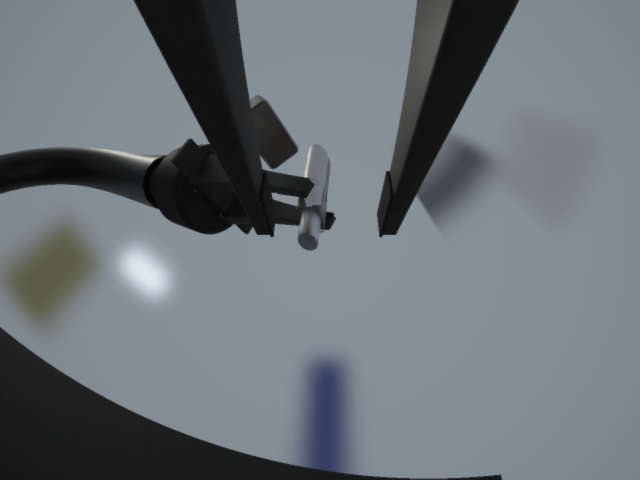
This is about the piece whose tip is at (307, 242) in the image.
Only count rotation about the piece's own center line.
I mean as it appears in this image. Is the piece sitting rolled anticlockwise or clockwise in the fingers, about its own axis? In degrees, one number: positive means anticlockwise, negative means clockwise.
-17.5
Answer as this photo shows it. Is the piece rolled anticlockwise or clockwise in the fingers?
Clockwise
